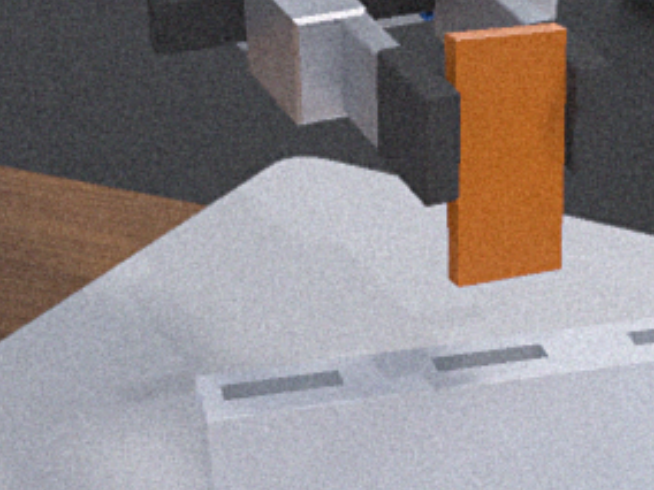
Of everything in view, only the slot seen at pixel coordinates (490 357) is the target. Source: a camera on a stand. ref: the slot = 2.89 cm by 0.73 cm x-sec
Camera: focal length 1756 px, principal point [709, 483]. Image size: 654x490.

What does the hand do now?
Tilt the gripped plate's back end 6° toward the viewer, pivoting on its leading end. Twist it 12° clockwise, as seen from its back end. Move the gripped plate 3.7 mm to the left and 20.0 mm away from the viewer. Then push it straight in.
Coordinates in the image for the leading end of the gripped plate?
[505, 275]
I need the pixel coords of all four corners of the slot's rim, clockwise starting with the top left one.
[430, 357], [540, 343], [549, 357], [437, 372]
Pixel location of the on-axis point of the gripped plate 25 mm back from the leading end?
[505, 171]
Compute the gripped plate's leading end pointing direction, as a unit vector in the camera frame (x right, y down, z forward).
[-0.06, 0.88, 0.47]
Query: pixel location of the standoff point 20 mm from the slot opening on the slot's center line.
[490, 287]
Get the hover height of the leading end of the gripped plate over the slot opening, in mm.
34.0
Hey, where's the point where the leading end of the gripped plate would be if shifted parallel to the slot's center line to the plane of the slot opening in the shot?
[505, 398]
